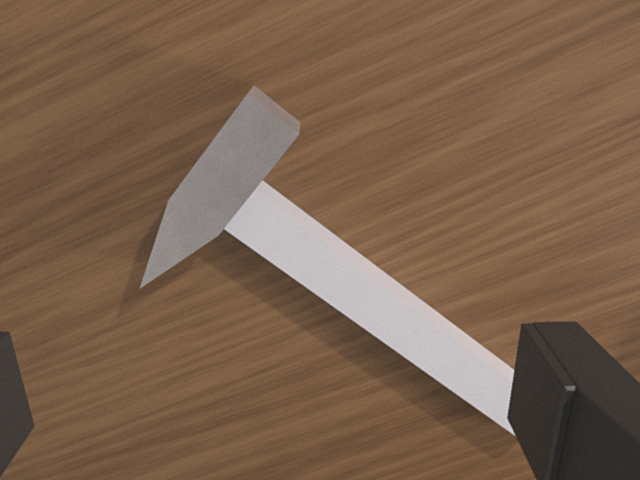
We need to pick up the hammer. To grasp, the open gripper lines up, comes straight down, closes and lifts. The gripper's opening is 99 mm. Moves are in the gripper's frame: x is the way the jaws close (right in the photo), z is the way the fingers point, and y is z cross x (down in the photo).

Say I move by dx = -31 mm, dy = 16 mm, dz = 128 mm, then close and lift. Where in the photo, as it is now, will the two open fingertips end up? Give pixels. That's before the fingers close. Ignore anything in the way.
[105, 225] and [336, 222]

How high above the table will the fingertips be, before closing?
31 mm

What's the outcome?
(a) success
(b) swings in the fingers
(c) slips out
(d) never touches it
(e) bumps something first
d
